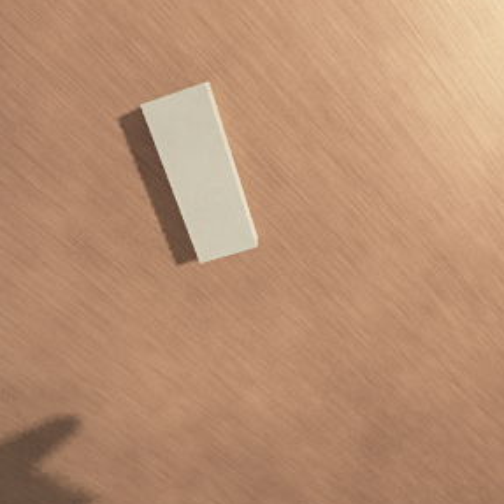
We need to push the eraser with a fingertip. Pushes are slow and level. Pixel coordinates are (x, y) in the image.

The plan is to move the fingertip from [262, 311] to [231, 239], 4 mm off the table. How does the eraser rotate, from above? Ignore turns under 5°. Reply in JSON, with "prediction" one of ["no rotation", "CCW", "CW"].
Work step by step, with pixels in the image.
In the image, it goes mostly up.
The center of mass is at [204, 177].
The push's line passes through the center of mass.
Pushing up, through the center of mass, slides it with almost no turn.
Answer: {"prediction": "no rotation"}
